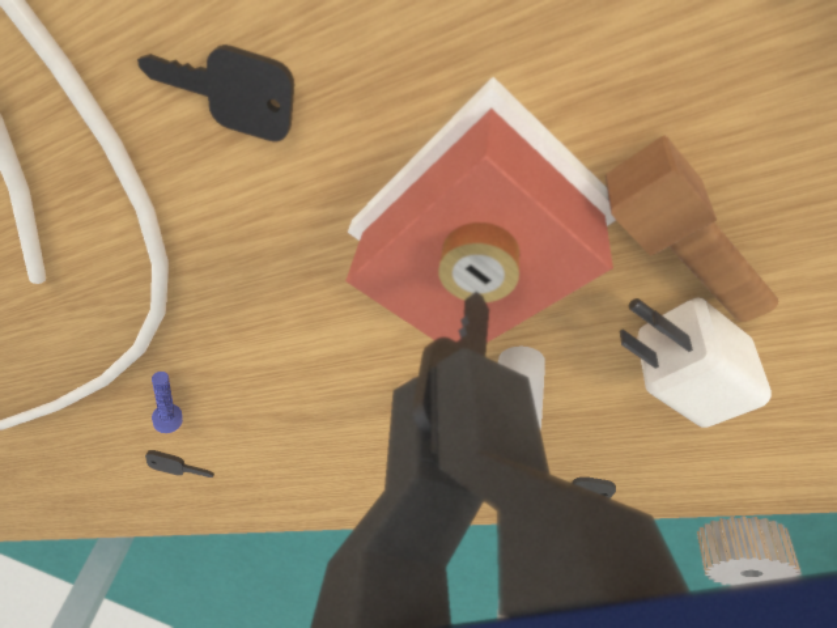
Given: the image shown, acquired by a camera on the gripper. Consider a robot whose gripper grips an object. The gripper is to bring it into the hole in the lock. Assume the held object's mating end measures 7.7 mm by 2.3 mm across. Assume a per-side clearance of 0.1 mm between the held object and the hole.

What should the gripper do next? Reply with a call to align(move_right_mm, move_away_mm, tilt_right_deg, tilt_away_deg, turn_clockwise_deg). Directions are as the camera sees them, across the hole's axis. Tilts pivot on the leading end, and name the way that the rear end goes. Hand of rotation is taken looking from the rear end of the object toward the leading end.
align(-0.1, -0.1, 0, 0, 0)
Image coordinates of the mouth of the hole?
(478, 274)
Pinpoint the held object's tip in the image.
(476, 295)
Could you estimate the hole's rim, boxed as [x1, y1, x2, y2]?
[464, 263, 492, 285]
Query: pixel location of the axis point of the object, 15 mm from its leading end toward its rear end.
(471, 340)
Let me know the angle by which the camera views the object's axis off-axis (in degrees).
45°
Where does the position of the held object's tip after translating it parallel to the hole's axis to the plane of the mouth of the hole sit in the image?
(478, 274)
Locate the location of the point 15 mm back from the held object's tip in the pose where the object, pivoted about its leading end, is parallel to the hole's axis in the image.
(471, 339)
